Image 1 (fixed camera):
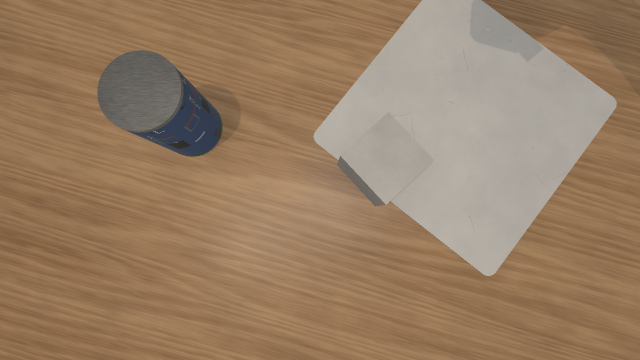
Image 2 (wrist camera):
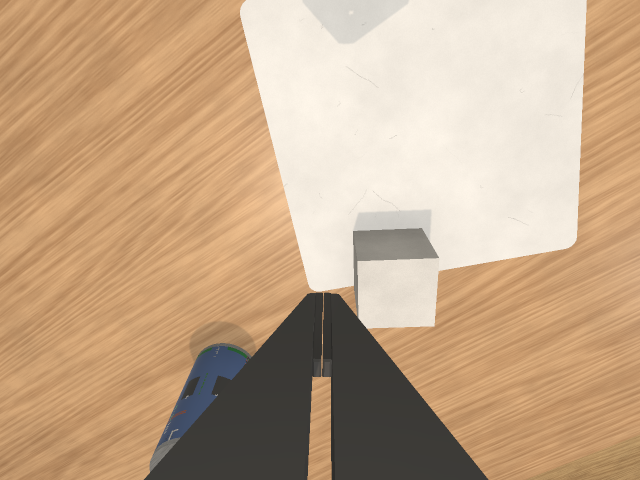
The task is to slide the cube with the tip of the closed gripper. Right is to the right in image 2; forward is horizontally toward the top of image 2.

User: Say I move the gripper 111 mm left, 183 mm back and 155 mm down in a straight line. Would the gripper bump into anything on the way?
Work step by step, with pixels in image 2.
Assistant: Path of the gripper's tip: [323, 299] to [194, 386]
Height above the table: 235 mm to 80 mm
Nothing is in the way.
Answer: No.
